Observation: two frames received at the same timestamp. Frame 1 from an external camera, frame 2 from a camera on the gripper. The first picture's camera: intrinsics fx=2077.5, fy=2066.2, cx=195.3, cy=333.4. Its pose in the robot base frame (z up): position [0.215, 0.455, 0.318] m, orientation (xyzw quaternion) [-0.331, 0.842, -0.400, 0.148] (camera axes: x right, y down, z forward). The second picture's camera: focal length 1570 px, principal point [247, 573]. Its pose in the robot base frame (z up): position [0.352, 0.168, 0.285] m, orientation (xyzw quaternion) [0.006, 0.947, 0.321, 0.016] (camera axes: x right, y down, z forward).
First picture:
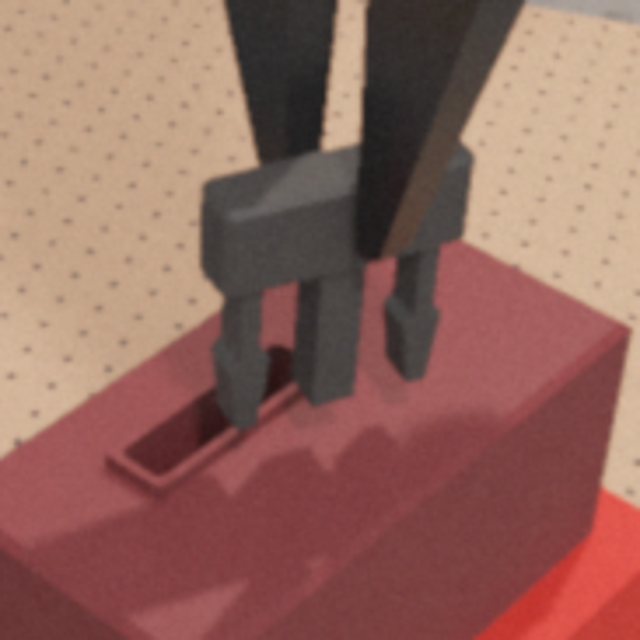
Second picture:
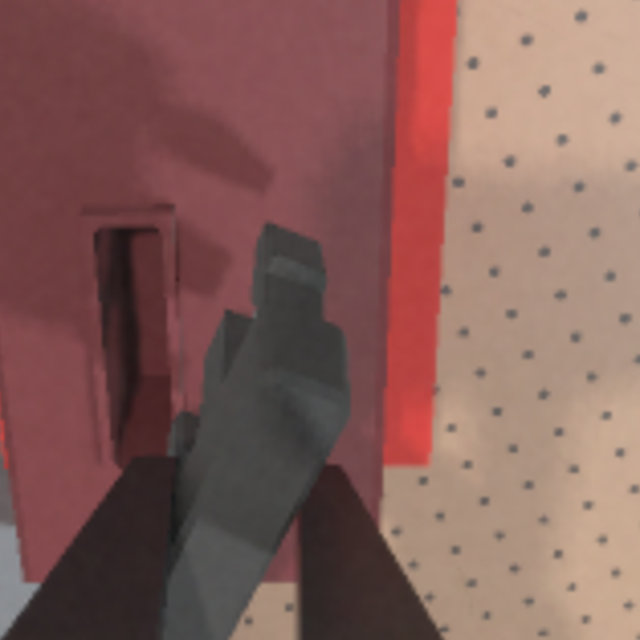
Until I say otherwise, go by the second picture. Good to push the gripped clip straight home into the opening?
Not yet. Turn the gripped clip 24° counterclockwise, as seen from its tail end. Move the gripped clip 13.4 mm left and 8.7 mm farther from the camera. Then slide it straight in.
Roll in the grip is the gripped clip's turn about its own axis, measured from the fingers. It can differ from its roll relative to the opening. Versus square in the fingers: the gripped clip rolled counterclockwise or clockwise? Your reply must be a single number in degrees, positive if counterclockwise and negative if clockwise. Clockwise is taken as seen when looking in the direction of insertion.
-20
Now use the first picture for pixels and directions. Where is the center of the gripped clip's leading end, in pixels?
[322, 389]
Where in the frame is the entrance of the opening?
[220, 407]
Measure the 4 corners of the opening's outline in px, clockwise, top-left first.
[118, 452], [276, 341], [317, 365], [160, 479]
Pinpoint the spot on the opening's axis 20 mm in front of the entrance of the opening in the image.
[223, 308]
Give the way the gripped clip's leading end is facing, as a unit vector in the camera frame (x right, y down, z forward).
[-0.02, 0.77, 0.64]
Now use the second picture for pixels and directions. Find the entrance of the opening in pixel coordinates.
[136, 354]
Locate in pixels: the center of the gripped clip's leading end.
[243, 340]
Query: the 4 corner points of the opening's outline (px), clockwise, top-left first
[92, 225], [161, 225], [176, 470], [113, 470]
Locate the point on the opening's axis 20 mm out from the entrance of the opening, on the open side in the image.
[123, 436]
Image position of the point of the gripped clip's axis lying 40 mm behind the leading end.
[234, 526]
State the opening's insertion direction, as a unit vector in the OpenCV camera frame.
[0.03, -0.61, 0.79]
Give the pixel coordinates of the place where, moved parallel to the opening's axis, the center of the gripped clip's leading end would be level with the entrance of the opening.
[245, 308]
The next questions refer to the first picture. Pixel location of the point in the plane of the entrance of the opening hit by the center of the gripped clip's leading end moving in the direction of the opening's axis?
[319, 429]
